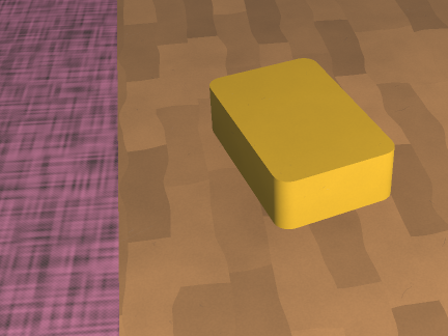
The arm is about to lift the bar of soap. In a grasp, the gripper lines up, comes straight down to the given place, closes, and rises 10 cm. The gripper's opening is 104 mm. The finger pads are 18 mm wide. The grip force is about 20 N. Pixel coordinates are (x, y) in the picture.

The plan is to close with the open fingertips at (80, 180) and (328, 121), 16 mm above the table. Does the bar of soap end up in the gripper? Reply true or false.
false
